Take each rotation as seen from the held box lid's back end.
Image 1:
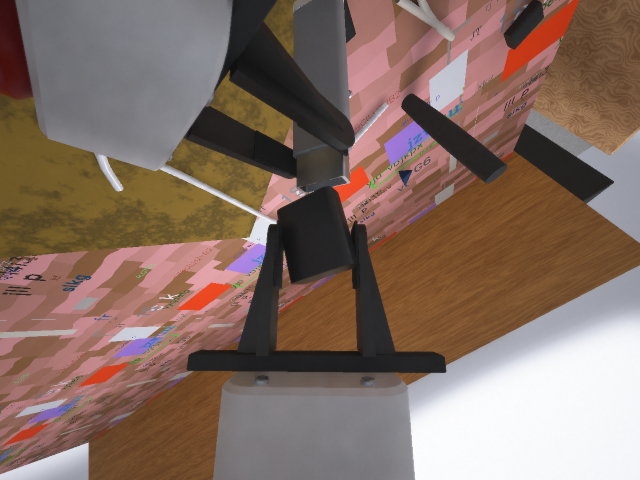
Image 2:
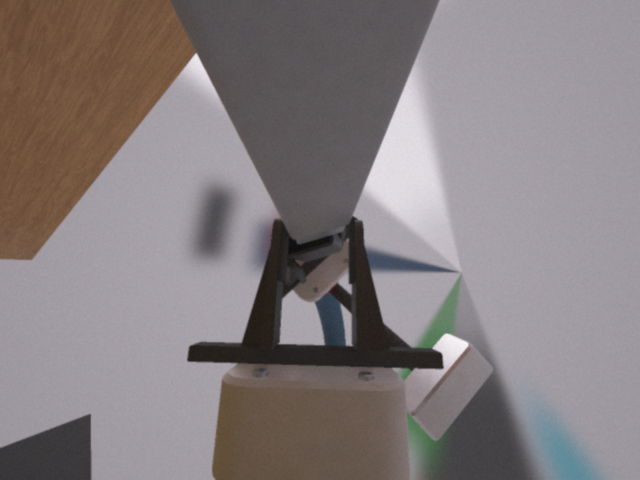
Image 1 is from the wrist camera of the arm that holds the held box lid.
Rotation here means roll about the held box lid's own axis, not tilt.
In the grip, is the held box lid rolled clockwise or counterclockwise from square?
counterclockwise
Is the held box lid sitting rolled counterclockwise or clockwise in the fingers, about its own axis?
counterclockwise
